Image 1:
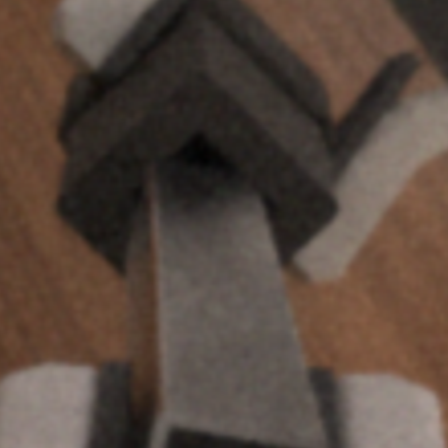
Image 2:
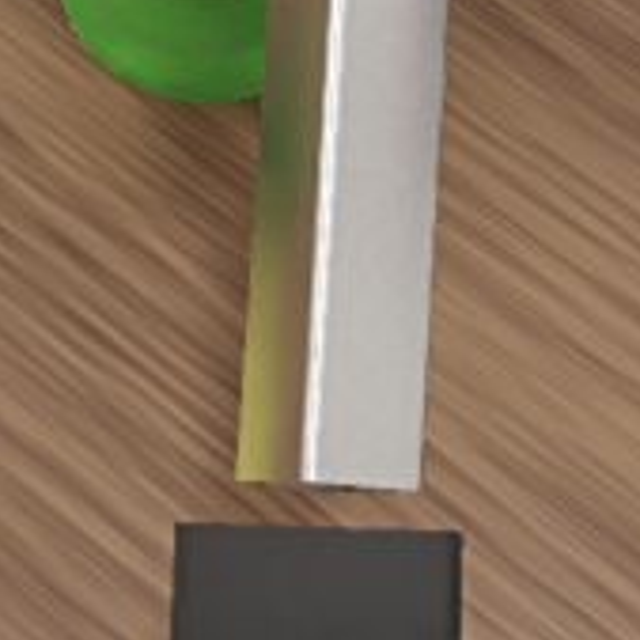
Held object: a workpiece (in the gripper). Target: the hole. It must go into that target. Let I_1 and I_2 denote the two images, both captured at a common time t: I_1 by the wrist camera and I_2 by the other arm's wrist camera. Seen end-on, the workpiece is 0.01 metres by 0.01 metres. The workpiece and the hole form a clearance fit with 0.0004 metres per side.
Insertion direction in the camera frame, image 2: [-0.03, 0.99, -0.17]
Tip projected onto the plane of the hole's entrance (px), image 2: [325, 539]
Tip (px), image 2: [327, 486]
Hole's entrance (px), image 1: [197, 208]
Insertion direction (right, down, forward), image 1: [-0.04, -0.21, 0.98]
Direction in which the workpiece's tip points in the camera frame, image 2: [-0.06, 0.99, -0.09]
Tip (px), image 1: [192, 220]
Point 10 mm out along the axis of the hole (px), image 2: [322, 401]
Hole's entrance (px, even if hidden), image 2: [318, 539]
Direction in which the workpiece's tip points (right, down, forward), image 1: [-0.07, -0.14, 0.99]
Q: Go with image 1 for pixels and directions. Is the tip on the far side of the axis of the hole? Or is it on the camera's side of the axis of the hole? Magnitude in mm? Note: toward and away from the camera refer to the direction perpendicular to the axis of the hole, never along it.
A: Camera's side, 0.3 mm
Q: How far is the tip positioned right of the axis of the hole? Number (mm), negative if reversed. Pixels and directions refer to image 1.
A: -0.5
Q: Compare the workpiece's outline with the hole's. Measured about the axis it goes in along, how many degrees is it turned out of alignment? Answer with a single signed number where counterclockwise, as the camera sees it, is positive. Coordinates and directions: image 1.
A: +33 degrees
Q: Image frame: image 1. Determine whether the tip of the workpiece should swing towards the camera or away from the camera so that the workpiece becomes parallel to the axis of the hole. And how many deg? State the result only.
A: Towards, 5 deg
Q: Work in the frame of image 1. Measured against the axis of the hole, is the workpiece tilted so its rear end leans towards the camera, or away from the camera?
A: Towards
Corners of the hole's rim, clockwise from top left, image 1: [114, 207], [198, 129], [280, 209], [196, 286]
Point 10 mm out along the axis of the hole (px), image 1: [197, 249]
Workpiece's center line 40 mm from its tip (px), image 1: [212, 388]
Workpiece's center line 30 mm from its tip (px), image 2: [353, 78]
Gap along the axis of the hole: 3.8 mm
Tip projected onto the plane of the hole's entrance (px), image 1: [192, 205]
